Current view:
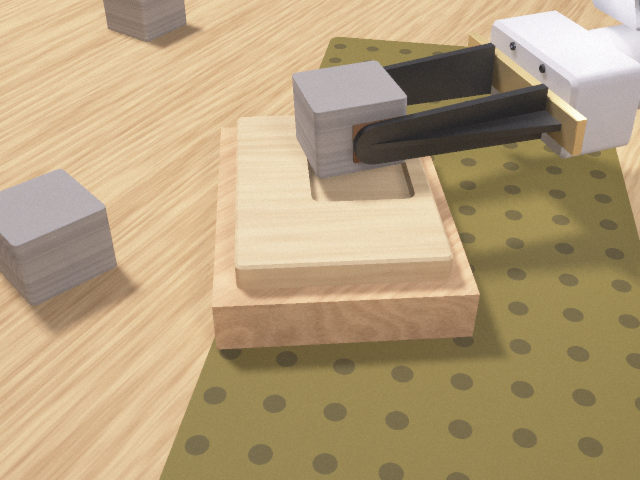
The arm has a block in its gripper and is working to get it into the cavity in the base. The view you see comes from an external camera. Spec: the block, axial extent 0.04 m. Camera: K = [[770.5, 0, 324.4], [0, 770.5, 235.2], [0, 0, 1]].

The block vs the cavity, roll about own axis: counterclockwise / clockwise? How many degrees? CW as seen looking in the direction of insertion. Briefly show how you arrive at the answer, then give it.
Across its leading end, its midline runs from [306, 156] to [391, 141]
Matched to the cavity, that would run from [304, 152] to [393, 145]
So it's rolled about 11° counterclockwise
Final answer: counterclockwise, 11°
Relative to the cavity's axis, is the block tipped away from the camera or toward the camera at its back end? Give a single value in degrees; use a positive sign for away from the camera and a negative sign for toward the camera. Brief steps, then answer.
Leading end at [349, 148]
30 mm back along its center line: [348, 101]
If it were straight, that would be at [350, 102]
The difference has a component of 0.4 px away from the camera
At about 0.85 px/mm, that's 0.4 / 0.85 = 0.5 mm
Its back end leans asin(0.5 / 30) = 1° that way, so its leading end points toward the camera
Final answer: 1
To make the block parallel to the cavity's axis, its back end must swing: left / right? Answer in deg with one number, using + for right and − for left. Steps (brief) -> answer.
Leading end at [349, 148]
30 mm back along its center line: [348, 101]
If it were straight, that would be at [350, 102]
The difference has a component of 2.7 px left
At about 1.8 px/mm, that's 2.7 / 1.8 = 1.5 mm
Its back end leans asin(1.5 / 30) = 3° that way, so its leading end points right
Final answer: 3
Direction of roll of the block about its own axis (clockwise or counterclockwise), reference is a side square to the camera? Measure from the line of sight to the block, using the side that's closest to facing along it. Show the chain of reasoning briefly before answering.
Across its leading end, its midline runs from [306, 156] to [391, 141]
Square to the camera, that would run from [304, 150] to [393, 147]
So it's rolled about 17° counterclockwise
Final answer: counterclockwise
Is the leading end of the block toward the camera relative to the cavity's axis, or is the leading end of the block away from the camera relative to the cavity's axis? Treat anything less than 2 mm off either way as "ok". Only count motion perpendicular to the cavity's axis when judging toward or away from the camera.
away
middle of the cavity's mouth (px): [358, 171]
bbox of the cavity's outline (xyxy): [305, 144, 416, 202]
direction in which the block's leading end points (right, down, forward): [0.04, 0.80, 0.60]
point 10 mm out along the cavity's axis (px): [359, 156]
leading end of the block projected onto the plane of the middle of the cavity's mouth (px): [349, 152]
